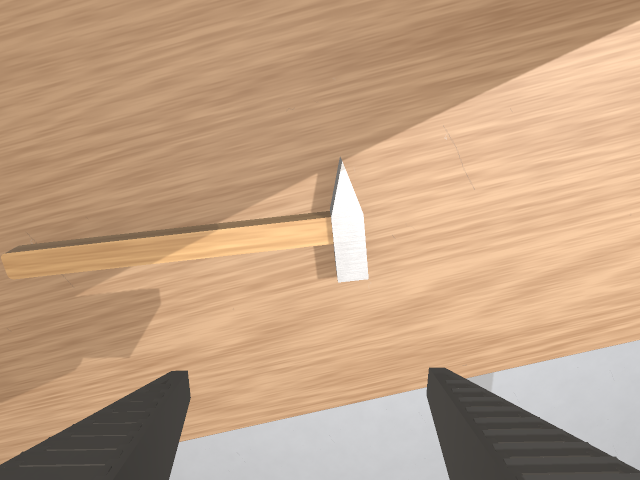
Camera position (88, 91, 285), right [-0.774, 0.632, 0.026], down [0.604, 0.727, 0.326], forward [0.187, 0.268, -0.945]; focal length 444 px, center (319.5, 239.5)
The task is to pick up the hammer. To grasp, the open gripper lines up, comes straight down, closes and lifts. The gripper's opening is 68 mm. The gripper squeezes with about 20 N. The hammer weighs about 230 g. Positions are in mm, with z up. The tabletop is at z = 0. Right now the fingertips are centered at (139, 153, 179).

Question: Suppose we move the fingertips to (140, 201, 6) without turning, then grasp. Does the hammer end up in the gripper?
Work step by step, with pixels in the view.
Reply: Open fingertips: (302, 271) and (401, 270)
Their height above the table: 6 mm
Way in: clear.
The fingers overlap it by 14 mm from their tips.
Width at the pads: 20 mm
Once gripped, the pads press on it head-on.
Weight: about 230 g
Center of mass: (320, 232), 35 mm horizontally from the middle of where it's gripped
The pads can hold that.
Answer: Yes

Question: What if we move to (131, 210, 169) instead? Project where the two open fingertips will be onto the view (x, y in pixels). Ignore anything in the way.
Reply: (335, 463) and (536, 459)

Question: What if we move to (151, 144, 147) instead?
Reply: (169, 330) and (363, 328)
